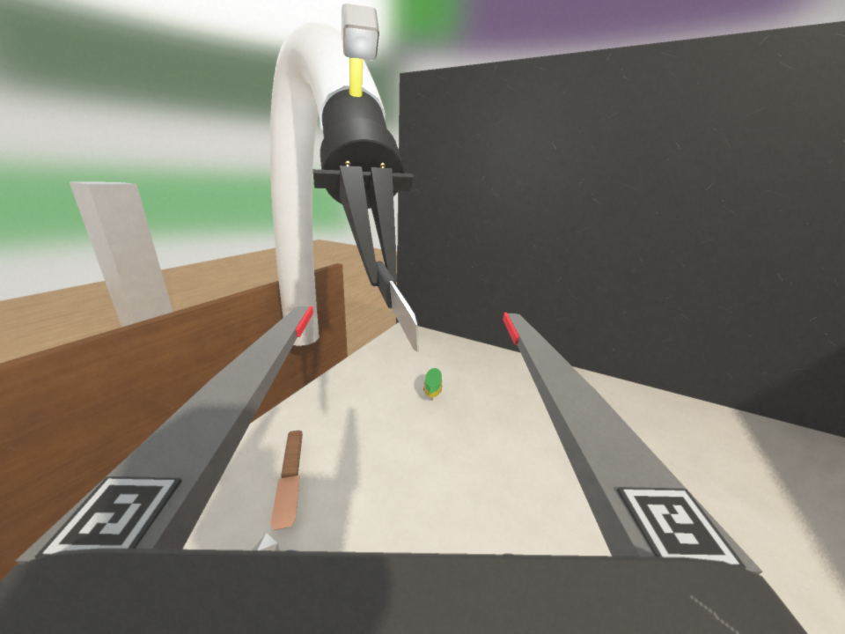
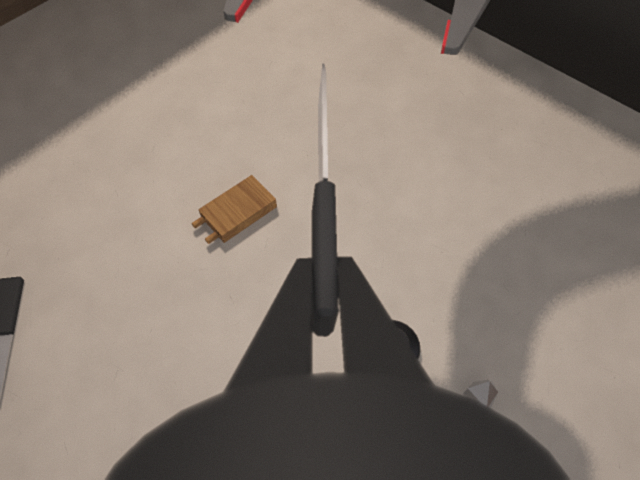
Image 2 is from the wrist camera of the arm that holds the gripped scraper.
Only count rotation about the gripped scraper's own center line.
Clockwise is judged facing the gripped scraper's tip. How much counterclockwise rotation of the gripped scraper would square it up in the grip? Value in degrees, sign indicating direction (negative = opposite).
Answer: -6
